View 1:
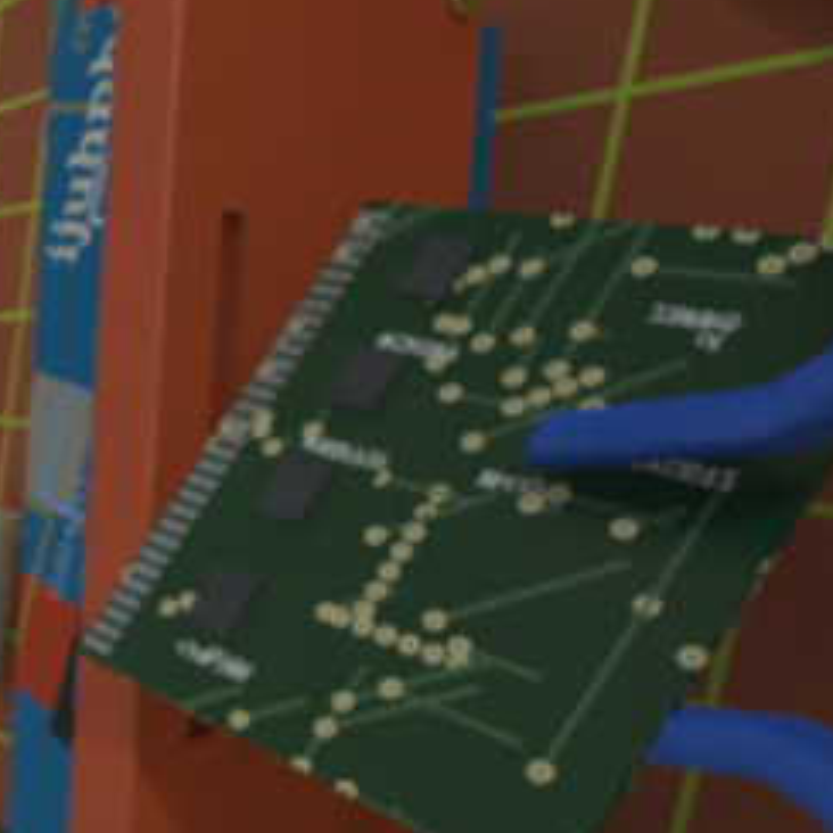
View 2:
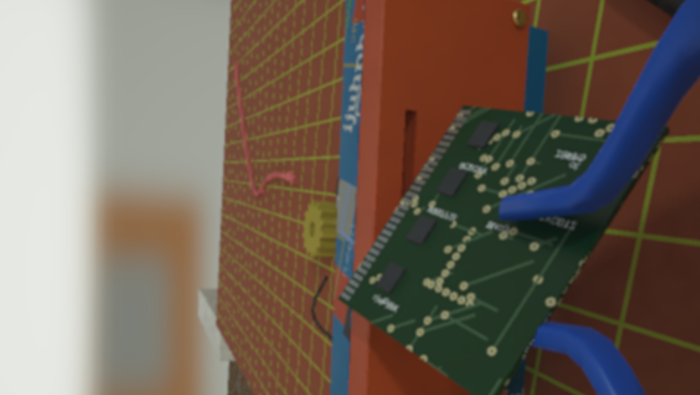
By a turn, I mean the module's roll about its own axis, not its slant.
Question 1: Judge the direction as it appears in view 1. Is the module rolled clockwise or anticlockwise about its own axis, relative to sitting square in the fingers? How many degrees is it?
clockwise, 26 degrees

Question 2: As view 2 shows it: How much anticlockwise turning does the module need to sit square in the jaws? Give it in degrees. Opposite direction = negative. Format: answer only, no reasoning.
+26

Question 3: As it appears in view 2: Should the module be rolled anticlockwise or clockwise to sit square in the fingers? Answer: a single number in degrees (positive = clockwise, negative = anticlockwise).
-26

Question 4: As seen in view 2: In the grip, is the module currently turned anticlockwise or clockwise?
clockwise
